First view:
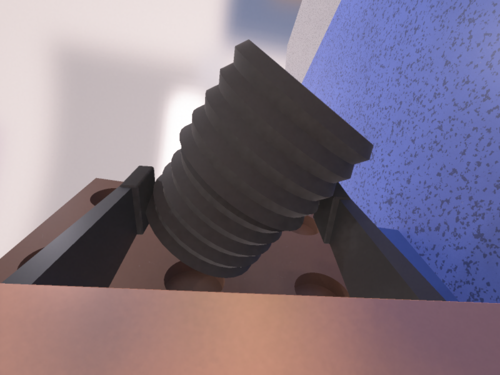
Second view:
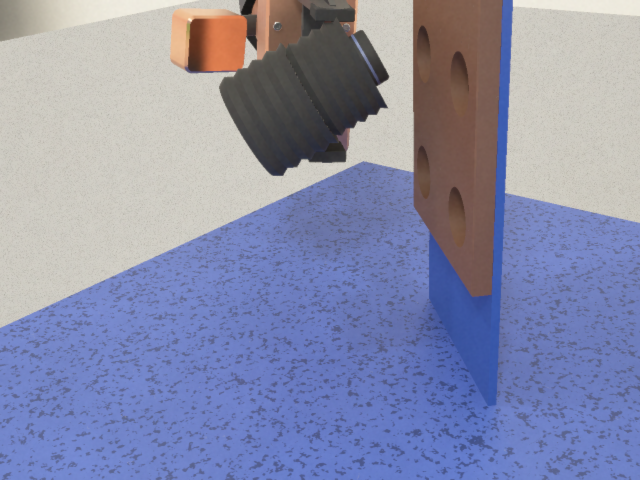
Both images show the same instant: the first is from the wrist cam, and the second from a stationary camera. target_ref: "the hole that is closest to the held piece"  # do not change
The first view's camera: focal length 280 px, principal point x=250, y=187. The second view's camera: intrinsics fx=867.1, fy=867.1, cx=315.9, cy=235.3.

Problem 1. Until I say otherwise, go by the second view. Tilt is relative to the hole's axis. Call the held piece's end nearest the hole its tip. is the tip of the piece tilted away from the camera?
no
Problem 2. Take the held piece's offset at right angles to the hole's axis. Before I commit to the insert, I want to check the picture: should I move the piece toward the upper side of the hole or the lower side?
Move it toward the lower side in the picture.
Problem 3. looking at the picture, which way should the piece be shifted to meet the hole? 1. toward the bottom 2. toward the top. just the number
1
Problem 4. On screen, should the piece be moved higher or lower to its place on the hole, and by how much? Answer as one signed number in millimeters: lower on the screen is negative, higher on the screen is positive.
-2.2 mm
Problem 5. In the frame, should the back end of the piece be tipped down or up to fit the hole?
up
